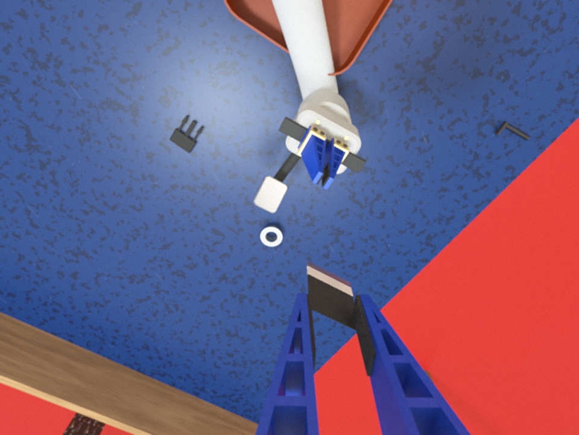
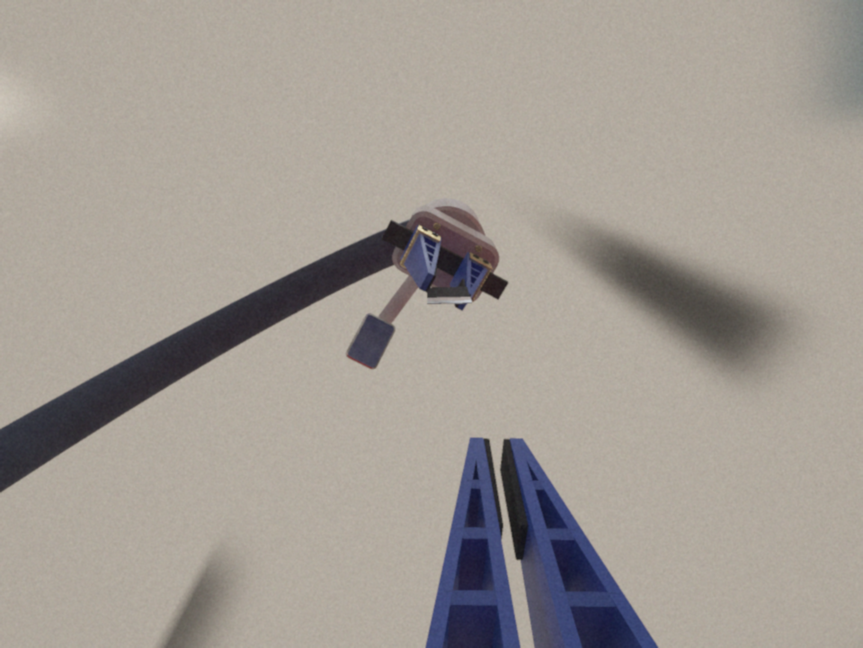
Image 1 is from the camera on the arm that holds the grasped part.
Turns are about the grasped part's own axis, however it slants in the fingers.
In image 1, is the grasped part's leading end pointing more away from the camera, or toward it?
away
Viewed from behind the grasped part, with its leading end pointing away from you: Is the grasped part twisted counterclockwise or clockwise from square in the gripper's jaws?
clockwise
